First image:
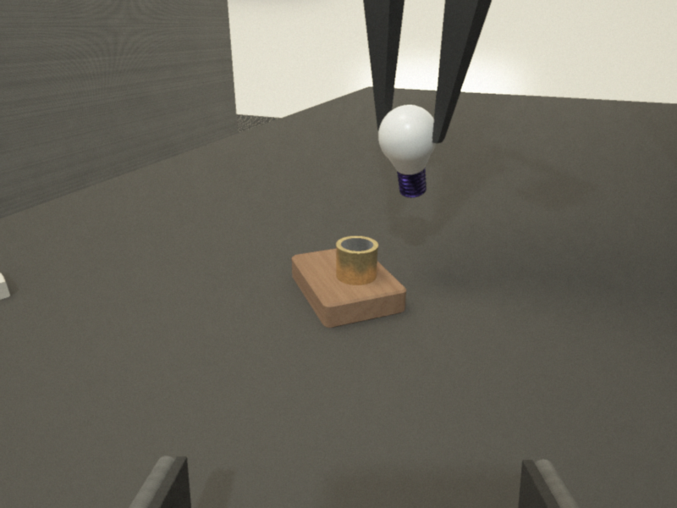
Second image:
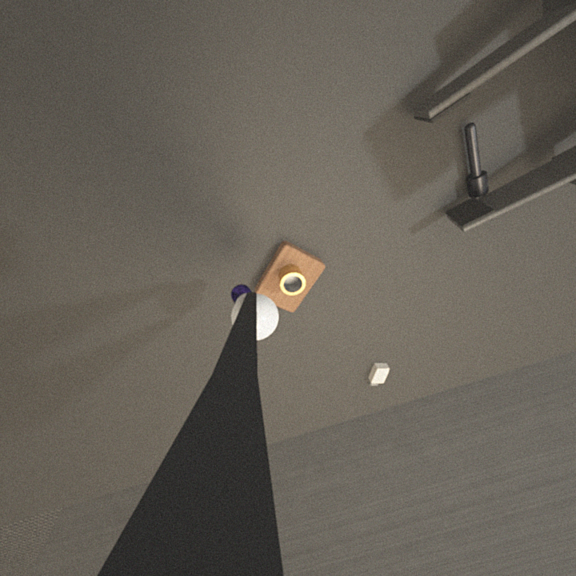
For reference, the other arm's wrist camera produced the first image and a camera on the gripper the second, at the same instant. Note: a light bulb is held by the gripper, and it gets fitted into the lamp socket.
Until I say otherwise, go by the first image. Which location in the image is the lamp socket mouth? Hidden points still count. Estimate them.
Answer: (357, 244)
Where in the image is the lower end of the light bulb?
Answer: (413, 190)
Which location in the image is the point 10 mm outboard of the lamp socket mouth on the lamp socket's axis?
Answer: (357, 221)
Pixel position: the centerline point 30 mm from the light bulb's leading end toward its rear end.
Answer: (407, 126)
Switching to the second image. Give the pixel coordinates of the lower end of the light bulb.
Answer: (240, 292)
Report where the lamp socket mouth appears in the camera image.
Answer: (293, 284)
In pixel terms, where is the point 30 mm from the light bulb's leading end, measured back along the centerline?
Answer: (257, 320)
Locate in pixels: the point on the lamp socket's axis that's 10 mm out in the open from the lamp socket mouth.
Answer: (295, 292)
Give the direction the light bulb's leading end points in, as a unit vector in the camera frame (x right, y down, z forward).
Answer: [-0.44, -0.44, 0.78]
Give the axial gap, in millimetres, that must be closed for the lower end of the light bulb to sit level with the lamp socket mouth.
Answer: 15.1 mm
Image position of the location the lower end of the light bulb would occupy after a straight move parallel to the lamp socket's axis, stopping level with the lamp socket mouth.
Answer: (241, 280)
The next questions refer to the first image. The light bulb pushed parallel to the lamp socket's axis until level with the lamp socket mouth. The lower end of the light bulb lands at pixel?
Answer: (410, 223)
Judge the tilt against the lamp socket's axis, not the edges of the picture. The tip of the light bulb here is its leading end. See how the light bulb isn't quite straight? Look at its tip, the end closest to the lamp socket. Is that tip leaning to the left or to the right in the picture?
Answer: Right
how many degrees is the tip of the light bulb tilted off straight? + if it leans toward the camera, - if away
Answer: -16.4°
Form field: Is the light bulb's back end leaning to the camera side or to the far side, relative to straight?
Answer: The back end leans 16.4° to the camera side.
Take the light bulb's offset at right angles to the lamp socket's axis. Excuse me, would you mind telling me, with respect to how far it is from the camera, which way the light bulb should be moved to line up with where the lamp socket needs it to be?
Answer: Nearer the camera
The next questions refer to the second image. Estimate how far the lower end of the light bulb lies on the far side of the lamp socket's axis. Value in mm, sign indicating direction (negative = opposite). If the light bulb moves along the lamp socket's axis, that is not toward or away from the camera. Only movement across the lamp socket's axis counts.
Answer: -7.0
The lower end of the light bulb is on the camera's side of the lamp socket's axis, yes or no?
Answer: Yes
